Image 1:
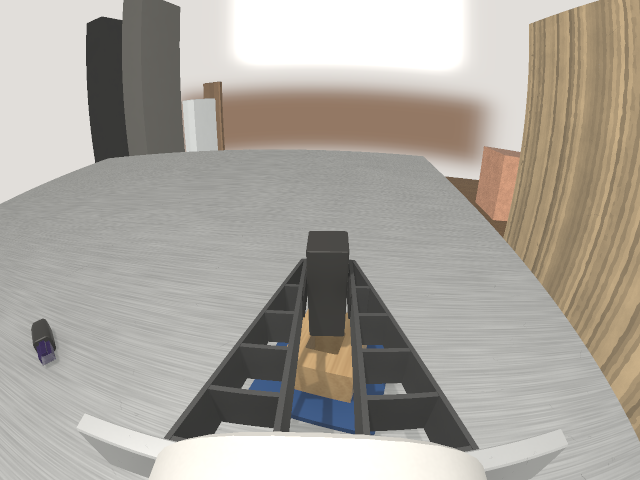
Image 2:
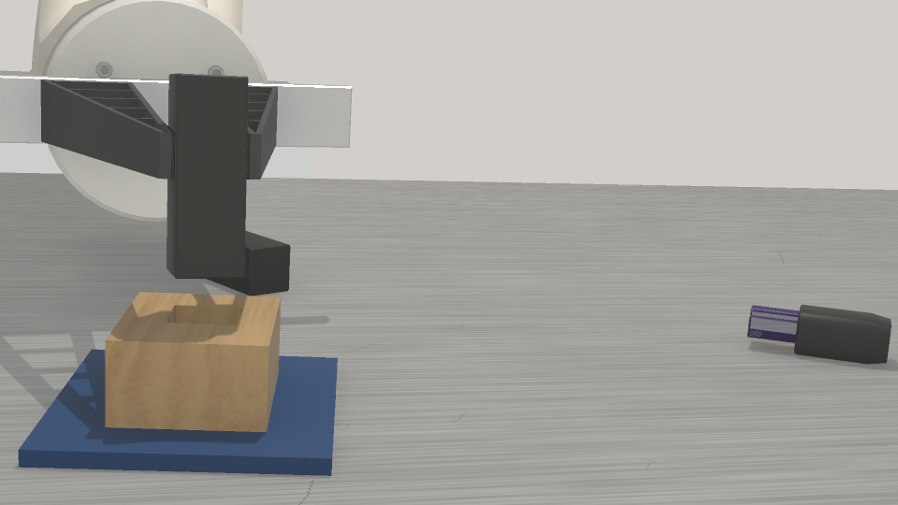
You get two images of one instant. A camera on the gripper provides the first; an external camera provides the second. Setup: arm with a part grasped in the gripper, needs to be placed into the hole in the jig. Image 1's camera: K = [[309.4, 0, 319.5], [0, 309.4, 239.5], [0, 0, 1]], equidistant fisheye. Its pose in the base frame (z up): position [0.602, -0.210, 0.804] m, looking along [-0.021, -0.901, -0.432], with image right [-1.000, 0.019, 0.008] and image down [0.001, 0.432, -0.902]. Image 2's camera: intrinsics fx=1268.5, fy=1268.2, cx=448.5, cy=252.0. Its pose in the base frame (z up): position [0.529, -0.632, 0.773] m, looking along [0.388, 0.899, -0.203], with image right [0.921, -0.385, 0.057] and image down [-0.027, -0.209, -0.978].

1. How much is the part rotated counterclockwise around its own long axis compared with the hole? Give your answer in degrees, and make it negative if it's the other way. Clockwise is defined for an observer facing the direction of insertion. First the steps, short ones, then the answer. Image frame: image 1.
Across its lower end, its midline runs from (310, 323) to (344, 324)
Matched to the hole, that would run from (311, 320) to (343, 327)
So it's rolled about 15° counterclockwise
So: +15

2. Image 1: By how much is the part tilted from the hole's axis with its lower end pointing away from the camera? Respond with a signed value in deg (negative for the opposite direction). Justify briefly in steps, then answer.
If it were straight, the part would be seen about 49° from end-on
It's seen about 44° from end-on
Its back end leans 49 - 44 = 5° closer to the camera, so its lower end points farther from the camera
So: +5

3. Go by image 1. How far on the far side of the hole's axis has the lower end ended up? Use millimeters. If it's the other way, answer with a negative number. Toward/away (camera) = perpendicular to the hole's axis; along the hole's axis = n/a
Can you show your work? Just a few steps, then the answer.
Image 1: lower end at (327, 324), hole at (326, 340)
Image 2: lower end at (204, 273), hole at (204, 314)
Let g be the gap along the axis, d the offset away from image 1's camera, and s the offset to the right in image 1
s ≈ 0.3 mm
In image 1 it looks 8.1 mm out along the axis: 0.72 g + 0.7 d = 8.1
In image 2 it looks 10.1 mm out along the axis: 0.97 g - 0.25 d - 0.04 s = 10.1
Solving: g = 10.6 mm, d = 0.7 mm
So: +0.7

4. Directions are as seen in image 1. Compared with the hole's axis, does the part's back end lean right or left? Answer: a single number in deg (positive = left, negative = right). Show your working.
Lower end at (327, 324)
30 mm back along its center line: (327, 277)
If it were straight, that would be at (328, 273)
The difference has a component of 0.8 px left
At about 2.25 px/mm, that's 0.8 / 2.25 = 0.4 mm
Its back end leans asin(0.4 / 30) = 1° that way, so its lower end points right
So: +1

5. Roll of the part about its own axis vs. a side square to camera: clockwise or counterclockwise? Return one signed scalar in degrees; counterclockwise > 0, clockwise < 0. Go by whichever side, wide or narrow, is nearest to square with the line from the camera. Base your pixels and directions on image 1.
-1

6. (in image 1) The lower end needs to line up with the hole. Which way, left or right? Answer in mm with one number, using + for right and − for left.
-0.3

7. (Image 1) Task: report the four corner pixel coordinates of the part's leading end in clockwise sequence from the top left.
(311, 312), (343, 312), (344, 336), (309, 336)

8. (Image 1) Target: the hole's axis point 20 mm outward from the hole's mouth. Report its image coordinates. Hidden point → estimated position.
(326, 310)

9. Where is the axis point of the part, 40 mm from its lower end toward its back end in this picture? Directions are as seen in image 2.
(207, 111)

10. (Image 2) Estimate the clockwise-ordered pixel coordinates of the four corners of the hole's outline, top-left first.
(174, 304), (242, 307), (236, 325), (164, 322)

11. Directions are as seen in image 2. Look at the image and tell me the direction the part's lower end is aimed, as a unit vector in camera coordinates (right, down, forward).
[-0.04, 0.99, 0.12]

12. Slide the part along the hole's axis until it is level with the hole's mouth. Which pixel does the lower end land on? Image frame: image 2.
(204, 315)

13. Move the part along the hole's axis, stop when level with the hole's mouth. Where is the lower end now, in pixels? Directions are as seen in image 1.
(326, 339)
